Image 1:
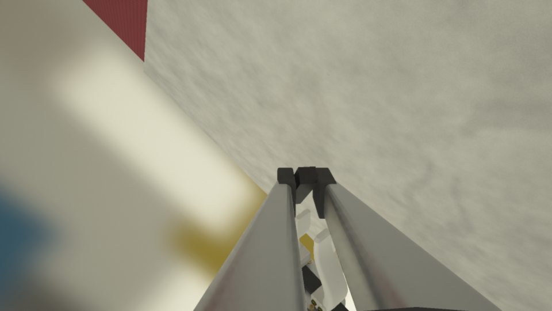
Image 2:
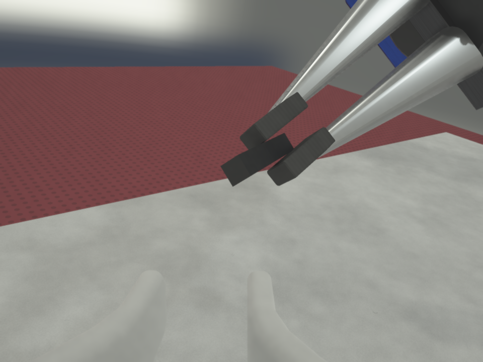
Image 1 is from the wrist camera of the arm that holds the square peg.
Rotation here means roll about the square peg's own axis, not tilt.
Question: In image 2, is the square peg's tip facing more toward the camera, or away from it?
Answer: toward

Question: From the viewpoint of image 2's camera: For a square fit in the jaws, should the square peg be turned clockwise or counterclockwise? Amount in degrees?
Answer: 5° counterclockwise

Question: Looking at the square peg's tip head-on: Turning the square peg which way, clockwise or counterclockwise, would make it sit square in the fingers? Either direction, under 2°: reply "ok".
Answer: counterclockwise
